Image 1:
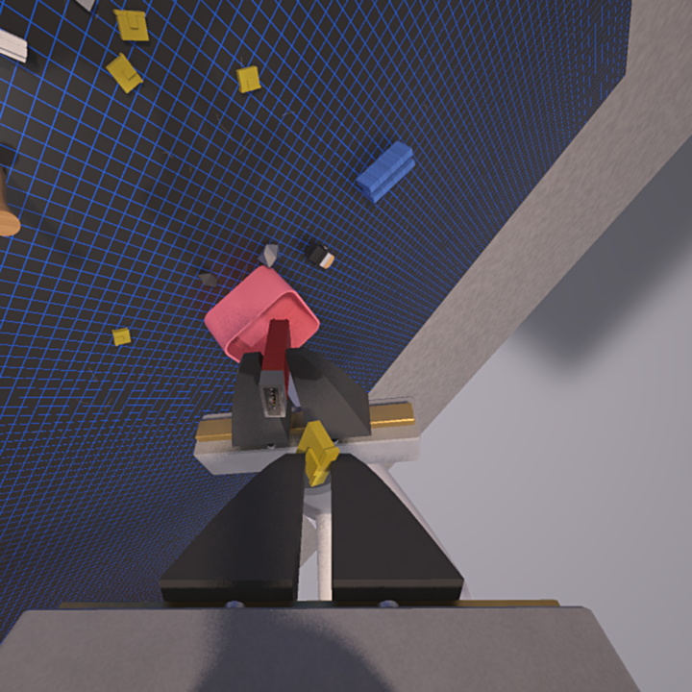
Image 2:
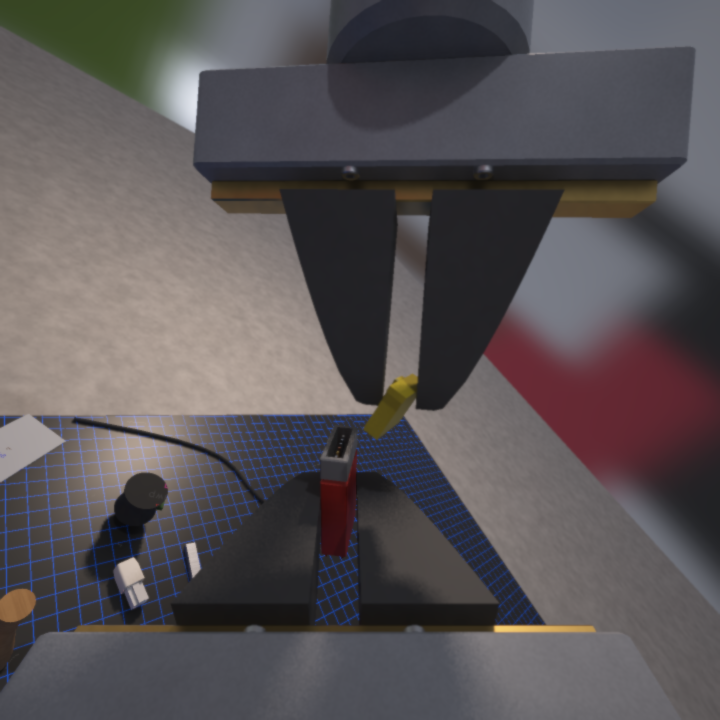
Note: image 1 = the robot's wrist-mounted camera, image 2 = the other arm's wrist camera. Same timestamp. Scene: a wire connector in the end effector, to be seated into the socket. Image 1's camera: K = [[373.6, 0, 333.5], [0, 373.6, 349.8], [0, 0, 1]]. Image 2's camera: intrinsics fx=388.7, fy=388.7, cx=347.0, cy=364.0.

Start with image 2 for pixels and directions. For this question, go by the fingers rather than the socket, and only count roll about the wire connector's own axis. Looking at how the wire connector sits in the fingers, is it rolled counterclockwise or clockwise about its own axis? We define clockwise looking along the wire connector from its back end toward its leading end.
Clockwise

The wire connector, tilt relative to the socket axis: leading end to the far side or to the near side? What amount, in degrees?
Far side, 3°

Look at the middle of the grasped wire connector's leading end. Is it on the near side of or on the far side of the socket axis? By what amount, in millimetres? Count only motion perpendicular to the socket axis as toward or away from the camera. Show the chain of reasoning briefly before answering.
Image 2: leading end at (381,426), socket at (340,441)
Image 1: leading end at (306,436), socket at (272,402)
Let g be the gap along the axis, d the offset away from image 2's camera, and s the offset to the right in image 2
s ≈ 12.9 mm
In image 2 it looks 4.6 mm out along the axis: 0.85 g + 0.53 d - 0.03 s = 4.6
In image 1 it looks 11.7 mm out along the axis: 0.81 g - 0.56 d - 0.18 s = 11.7
Solving: g = 11.3 mm, d = -8.7 mm
=> Near side, 8.7 mm

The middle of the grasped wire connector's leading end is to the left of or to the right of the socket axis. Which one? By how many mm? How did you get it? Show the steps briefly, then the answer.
Leading end at (381,426), socket at (340,441)
Gap along the axis ≈ 11.3 mm
Pushed straight in, it lands at (380,458)
Its miss has a component of 40.4 px right
Scale that way ≈ 3.13 px/mm
Offset = 40.4 / 3.13 = 12.9 mm
=> Right, 12.9 mm

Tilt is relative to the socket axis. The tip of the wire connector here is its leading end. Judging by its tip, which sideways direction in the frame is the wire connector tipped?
Left

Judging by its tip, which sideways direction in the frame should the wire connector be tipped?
Right

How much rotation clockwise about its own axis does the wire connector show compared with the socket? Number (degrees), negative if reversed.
20
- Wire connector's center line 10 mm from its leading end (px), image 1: (318,456)
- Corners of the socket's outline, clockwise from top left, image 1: (263,387), (277,387), (281,415), (268,415)
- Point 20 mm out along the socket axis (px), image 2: (340,386)
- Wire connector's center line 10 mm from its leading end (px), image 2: (399,400)
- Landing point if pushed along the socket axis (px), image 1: (307,412)

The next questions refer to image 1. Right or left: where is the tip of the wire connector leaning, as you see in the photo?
left

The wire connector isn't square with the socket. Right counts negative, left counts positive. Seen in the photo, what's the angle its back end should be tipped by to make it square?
27°

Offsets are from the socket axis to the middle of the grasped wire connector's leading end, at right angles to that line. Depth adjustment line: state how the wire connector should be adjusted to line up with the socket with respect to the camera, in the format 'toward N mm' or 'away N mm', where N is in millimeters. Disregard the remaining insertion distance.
toward 5.3 mm

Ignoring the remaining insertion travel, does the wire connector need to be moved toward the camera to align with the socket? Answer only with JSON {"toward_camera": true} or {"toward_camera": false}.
{"toward_camera": true}
